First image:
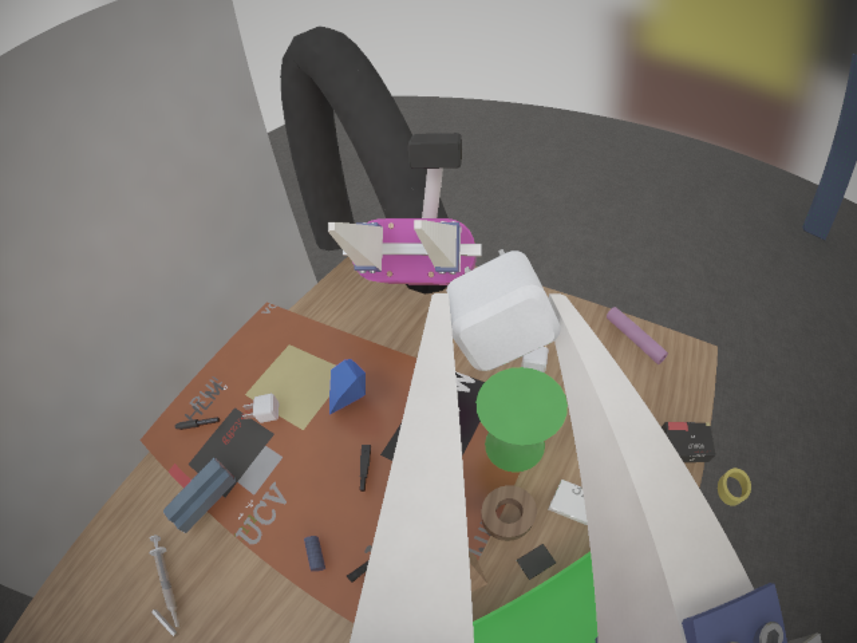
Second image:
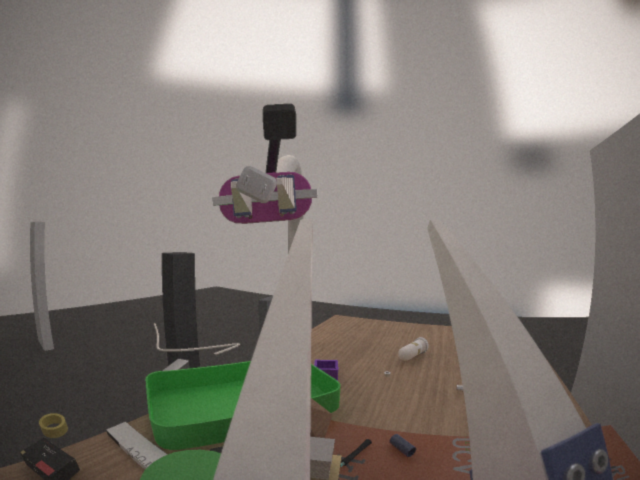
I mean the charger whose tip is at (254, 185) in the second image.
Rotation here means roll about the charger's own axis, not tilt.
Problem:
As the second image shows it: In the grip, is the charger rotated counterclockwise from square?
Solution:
no

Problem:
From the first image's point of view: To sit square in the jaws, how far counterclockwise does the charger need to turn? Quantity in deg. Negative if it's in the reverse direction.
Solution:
-31

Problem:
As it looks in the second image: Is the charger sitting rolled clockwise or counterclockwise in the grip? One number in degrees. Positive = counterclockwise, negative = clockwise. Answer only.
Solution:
-31

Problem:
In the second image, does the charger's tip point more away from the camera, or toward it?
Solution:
toward

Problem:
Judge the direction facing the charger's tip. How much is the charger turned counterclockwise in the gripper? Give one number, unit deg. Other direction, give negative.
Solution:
-31
